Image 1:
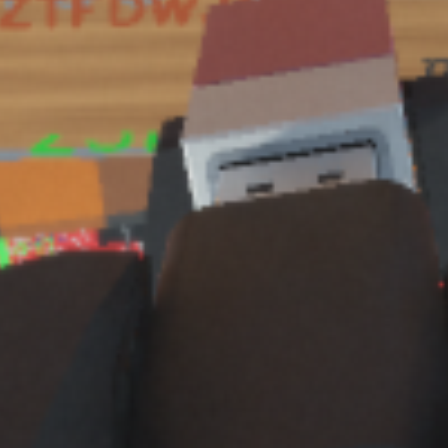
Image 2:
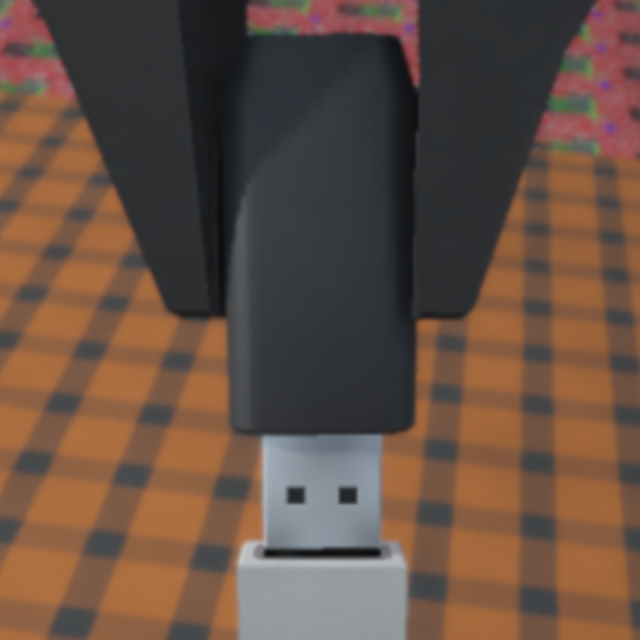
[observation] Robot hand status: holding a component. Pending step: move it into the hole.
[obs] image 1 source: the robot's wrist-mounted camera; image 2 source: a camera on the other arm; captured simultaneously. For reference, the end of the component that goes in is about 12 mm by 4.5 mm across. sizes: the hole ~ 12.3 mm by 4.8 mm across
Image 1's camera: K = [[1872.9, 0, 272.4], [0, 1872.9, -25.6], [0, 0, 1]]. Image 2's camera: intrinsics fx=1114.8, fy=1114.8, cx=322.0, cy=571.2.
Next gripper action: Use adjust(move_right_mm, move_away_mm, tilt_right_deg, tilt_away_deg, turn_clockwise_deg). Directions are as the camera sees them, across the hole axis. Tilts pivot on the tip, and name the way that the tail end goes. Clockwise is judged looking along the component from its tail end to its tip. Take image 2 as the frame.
adjust(0.0, 0.0, 0, 0, 0)
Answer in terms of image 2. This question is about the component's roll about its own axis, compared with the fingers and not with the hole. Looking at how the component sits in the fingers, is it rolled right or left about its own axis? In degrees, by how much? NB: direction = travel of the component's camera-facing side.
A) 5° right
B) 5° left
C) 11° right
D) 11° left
C
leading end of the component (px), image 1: (301, 184)
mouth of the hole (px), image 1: (301, 180)
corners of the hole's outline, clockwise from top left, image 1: (217, 164), (374, 138), (384, 196), (228, 221)
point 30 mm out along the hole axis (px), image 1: (297, 352)
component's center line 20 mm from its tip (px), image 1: (298, 290)
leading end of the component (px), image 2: (322, 544)
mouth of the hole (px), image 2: (322, 551)
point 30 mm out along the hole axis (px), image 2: (322, 253)
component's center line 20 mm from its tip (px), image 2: (321, 349)
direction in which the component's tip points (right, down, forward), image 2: [0.00, 0.96, 0.26]
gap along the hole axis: 0.8 mm
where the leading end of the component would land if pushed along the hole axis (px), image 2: (322, 551)
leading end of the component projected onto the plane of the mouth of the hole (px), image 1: (301, 180)
